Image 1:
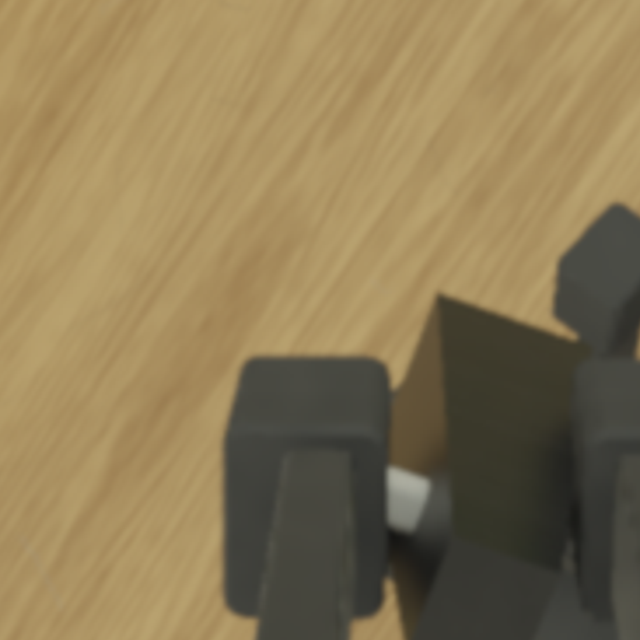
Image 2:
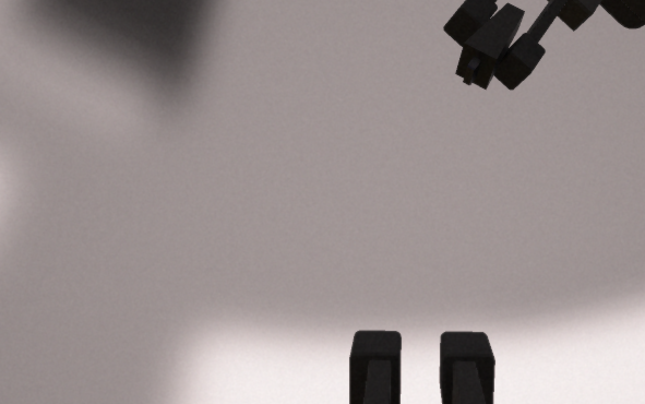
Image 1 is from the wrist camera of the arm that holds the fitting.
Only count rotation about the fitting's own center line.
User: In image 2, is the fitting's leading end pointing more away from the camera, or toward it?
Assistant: toward

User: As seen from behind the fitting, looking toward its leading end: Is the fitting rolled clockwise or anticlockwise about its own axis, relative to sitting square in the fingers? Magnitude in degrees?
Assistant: clockwise, 19.4°

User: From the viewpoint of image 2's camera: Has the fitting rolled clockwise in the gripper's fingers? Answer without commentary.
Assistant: no

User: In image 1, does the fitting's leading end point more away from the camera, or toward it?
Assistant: away
